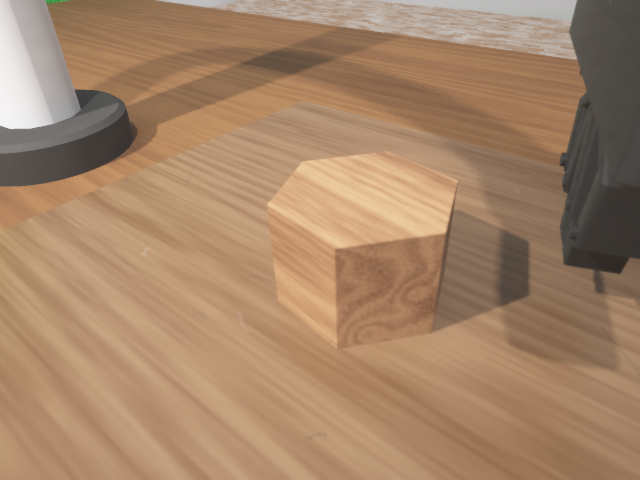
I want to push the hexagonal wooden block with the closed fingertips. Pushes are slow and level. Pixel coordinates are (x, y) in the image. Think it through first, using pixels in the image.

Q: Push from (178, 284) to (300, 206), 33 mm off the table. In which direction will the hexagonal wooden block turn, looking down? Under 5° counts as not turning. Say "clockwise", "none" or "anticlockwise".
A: Center of mass: (363, 242)
Looking along the push, its line passes 17 mm left of the center of mass.
Pushing on the left turns it clockwise.
Answer: clockwise
